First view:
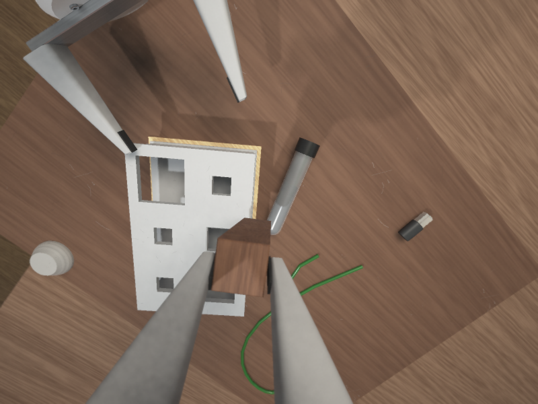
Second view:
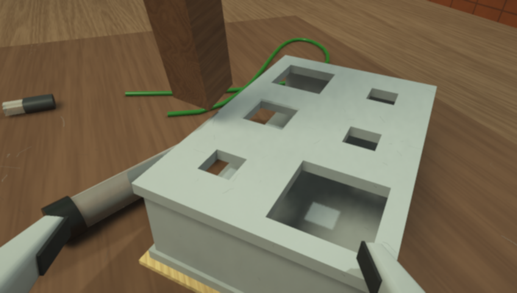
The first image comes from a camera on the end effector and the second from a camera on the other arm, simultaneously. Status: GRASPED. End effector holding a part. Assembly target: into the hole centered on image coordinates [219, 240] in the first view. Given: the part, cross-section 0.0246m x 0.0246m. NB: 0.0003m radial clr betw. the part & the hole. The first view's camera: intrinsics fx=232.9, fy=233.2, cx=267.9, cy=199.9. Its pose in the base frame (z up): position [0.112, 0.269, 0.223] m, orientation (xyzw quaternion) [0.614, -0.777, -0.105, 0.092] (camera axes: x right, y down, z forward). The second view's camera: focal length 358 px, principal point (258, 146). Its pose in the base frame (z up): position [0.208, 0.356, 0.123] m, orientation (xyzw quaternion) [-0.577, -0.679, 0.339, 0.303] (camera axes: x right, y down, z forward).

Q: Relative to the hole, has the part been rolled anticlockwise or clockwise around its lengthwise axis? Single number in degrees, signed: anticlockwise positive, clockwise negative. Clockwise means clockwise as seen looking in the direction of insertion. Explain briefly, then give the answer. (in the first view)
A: Across its tip, its midline runs from (243, 230) to (268, 234)
Matched to the hole, that would run from (243, 231) to (268, 233)
So it's rolled about 2° clockwise
Answer: -2
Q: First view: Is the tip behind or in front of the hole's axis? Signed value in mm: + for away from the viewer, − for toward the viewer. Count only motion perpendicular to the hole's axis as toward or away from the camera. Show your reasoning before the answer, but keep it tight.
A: The first view: tip at (256, 232), hole at (219, 240)
The second view: tip at (203, 91), hole at (270, 113)
Let g be the gap along the axis, d the offset away from the first view's camera, and s the offset to the right in the first view
s ≈ 31.3 mm
In the first view it looks -18.5 mm out along the axis: 0.47 g + 0.88 d - 0.12 s = -18.5
In the second view it looks 10.8 mm out along the axis: 0.86 g + 0.42 d + 0.29 s = 10.8
Solving: g = 13.8 mm, d = -24.1 mm
Answer: -24.1
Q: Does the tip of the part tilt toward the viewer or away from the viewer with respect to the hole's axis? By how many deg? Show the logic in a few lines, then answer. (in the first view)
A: If it were straight, the part would be seen about 24° from end-on
It's seen about 10° from end-on
Its tail end leans 24 - 10 = 14° toward the viewer, so its tip points away from the viewer
Answer: Away, 14°
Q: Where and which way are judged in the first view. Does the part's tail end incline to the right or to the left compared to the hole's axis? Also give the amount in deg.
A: Left, 6°
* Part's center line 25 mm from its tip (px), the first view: (254, 237)
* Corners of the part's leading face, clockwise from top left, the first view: (245, 218), (270, 221), (267, 246), (241, 243)
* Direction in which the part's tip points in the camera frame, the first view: [0.02, -0.02, 1.00]
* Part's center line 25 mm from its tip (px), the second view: (195, 55)
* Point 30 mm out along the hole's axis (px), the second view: (273, 66)
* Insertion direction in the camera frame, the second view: [-0.02, 0.81, 0.59]
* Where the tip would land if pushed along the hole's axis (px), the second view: (205, 111)
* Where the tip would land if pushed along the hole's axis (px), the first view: (256, 226)
